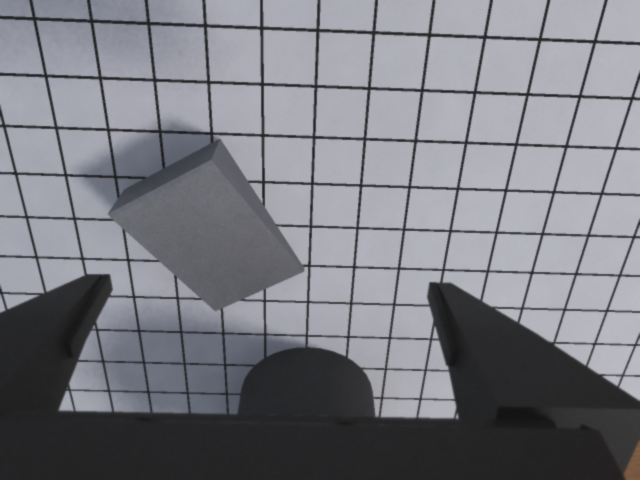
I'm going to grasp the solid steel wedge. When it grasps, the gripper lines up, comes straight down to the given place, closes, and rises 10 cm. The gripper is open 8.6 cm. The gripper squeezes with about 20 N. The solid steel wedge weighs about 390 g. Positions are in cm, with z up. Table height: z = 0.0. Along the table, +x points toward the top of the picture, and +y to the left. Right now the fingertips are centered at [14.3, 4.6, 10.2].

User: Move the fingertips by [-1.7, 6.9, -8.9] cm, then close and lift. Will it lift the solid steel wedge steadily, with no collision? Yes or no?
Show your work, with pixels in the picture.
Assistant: Open fingertips: [21, 195] and [226, 201]
Their height above the table: 1.3 cm
Way in: a finger hits the solid steel wedge at [225, 201].
Answer: No

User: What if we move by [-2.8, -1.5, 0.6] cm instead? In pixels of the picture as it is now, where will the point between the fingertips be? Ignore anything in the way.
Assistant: [326, 376]

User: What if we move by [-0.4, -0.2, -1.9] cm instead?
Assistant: [282, 259]
